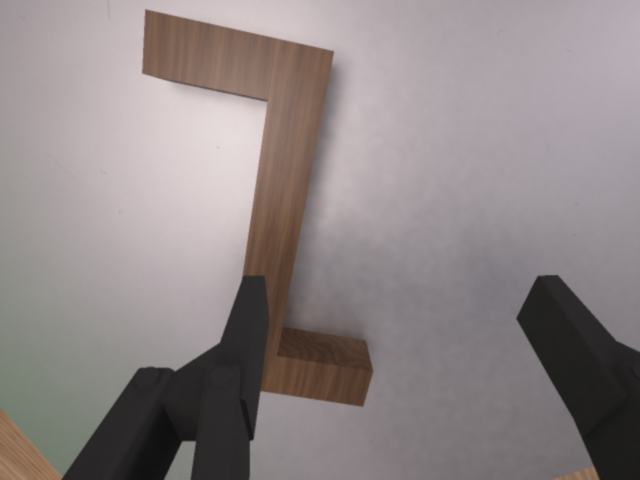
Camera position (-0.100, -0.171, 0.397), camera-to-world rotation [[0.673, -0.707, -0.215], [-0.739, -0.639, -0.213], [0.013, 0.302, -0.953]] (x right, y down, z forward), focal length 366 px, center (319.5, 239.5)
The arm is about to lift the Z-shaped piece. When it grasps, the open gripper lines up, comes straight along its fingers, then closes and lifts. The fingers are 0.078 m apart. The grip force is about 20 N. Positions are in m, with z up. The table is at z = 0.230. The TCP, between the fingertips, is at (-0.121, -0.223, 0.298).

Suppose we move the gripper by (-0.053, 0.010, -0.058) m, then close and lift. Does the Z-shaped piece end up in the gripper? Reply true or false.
true

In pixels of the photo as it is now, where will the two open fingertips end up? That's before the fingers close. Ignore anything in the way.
(194, 305) and (357, 305)
